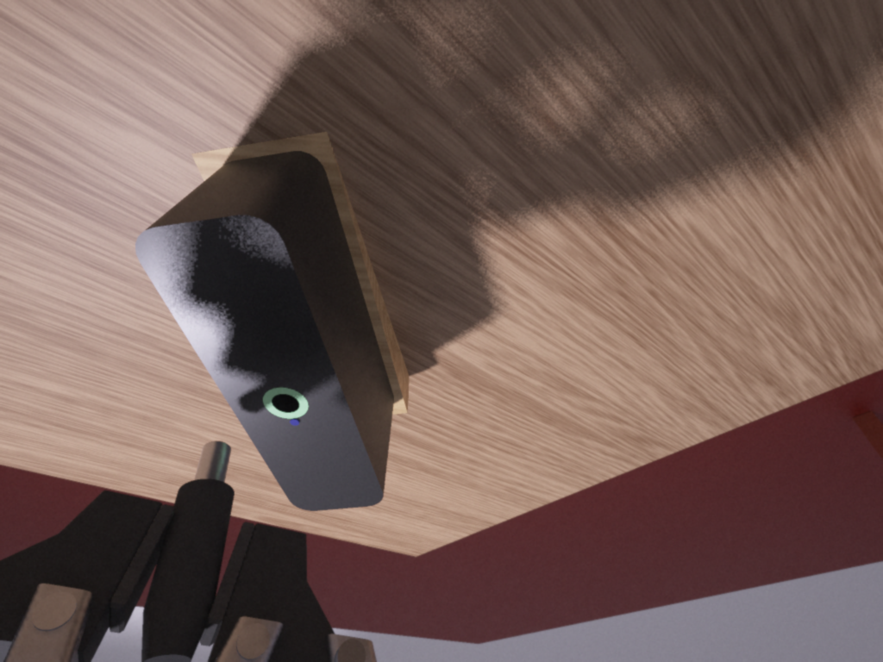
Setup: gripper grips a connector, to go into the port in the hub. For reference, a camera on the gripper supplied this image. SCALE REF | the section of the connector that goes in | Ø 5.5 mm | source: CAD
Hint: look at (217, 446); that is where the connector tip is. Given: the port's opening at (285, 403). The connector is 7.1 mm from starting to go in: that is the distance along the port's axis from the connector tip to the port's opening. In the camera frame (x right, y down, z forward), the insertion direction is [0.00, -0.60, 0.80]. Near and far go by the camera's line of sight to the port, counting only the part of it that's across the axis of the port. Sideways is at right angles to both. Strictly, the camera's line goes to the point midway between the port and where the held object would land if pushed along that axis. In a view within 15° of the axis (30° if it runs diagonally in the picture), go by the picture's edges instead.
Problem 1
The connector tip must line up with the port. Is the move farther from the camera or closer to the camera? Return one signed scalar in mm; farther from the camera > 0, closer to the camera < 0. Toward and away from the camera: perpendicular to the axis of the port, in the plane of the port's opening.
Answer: -11.0
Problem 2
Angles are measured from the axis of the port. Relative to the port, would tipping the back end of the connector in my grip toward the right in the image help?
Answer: No
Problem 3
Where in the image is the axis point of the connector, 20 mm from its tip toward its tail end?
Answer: (195, 540)
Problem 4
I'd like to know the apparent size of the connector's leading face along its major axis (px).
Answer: 20
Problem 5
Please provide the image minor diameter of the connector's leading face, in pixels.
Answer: 11
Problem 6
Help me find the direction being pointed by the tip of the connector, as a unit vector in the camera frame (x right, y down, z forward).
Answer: [-0.18, -0.62, 0.76]
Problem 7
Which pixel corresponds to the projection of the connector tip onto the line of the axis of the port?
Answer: (276, 429)
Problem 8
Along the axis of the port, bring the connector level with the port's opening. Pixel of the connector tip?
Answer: (230, 420)
